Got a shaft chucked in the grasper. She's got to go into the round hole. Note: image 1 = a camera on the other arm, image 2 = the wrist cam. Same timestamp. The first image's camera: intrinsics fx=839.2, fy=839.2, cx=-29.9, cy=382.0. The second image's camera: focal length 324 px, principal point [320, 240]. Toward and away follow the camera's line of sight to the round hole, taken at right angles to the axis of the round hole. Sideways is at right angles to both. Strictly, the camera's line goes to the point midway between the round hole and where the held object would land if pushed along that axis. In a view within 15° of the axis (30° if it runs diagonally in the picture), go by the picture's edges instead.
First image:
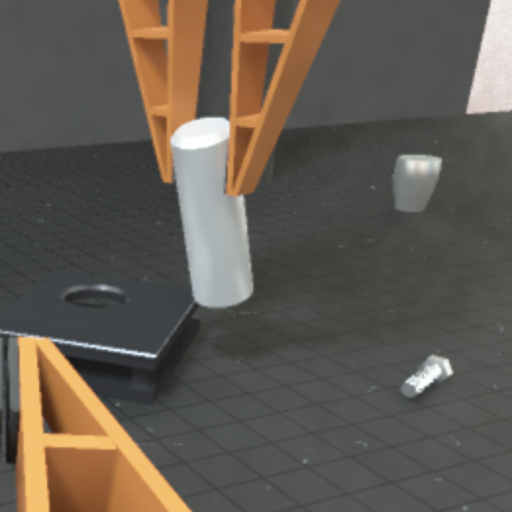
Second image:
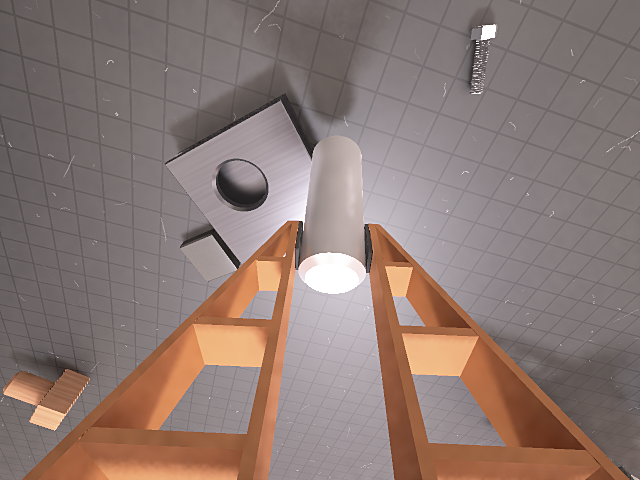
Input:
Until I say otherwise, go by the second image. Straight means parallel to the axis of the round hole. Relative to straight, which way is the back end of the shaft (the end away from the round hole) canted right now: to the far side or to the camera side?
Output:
Far side
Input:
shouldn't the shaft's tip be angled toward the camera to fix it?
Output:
no
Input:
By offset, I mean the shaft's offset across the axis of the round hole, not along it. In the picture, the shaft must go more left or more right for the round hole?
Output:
More left
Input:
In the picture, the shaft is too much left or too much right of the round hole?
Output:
Too much right
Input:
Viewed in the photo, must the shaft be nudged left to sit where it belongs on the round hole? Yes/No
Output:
Yes
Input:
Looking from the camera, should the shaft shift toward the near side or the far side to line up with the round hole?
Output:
Far side
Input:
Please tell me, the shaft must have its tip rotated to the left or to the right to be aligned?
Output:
To the right.
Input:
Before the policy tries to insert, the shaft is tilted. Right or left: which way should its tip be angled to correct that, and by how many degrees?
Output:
Right, 4 degrees
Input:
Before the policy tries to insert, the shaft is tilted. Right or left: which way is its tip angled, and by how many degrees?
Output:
Left, 4 degrees
